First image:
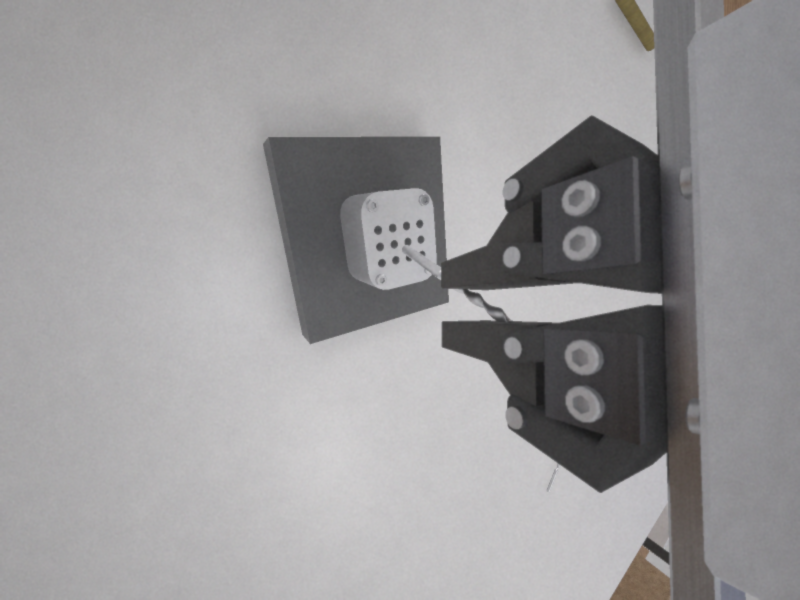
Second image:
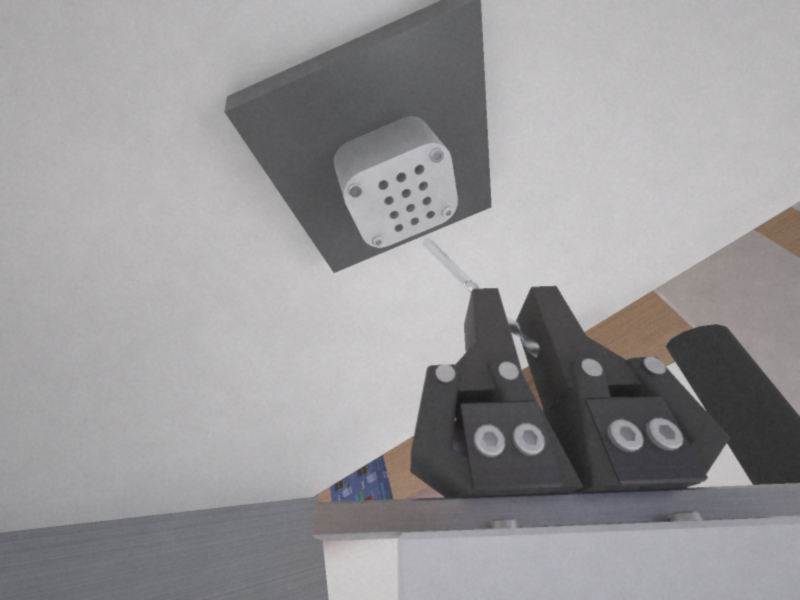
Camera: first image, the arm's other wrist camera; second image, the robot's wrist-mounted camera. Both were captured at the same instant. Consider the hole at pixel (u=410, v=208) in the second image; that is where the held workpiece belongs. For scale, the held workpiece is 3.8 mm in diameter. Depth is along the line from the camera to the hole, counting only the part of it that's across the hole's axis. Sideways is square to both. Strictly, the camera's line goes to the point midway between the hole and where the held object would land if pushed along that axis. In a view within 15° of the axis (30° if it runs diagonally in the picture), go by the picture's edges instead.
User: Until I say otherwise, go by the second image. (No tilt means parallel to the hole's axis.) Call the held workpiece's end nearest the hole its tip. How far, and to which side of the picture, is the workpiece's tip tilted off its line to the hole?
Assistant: 13.6° to the left
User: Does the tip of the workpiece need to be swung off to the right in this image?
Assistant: Yes.
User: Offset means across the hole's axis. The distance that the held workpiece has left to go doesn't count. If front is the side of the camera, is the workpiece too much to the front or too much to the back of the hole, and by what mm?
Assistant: Too much to the back, 4.5 mm.
